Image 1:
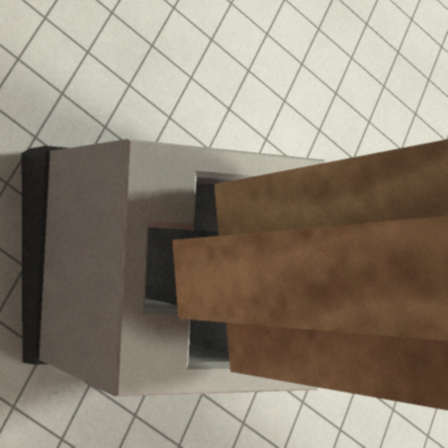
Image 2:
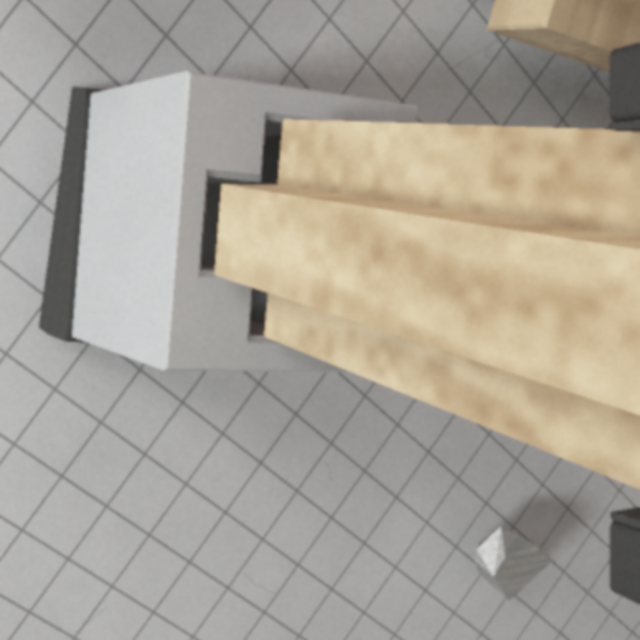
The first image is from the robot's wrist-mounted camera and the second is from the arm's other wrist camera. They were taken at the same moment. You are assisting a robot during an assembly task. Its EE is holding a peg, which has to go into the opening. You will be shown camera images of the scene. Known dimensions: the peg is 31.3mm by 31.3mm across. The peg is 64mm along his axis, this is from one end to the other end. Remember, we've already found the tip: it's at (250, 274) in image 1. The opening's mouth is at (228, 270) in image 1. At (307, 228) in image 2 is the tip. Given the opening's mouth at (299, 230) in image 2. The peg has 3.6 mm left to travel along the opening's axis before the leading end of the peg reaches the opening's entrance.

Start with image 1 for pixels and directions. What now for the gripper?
Swing the peg's rear end 6 deg down in the image, pivoting on its tip. Twist it 4 deg clockwise, as seen from its rear end. Move the peg 2 mm toward the camera. Then slide it straight in.
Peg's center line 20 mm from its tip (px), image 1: (345, 273)
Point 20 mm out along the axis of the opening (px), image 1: (318, 282)
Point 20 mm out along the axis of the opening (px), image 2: (407, 237)
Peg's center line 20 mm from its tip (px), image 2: (419, 251)
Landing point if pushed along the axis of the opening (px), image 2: (290, 227)
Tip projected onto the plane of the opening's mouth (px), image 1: (235, 272)
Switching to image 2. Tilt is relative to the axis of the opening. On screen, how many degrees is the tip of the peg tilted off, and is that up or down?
6°, up
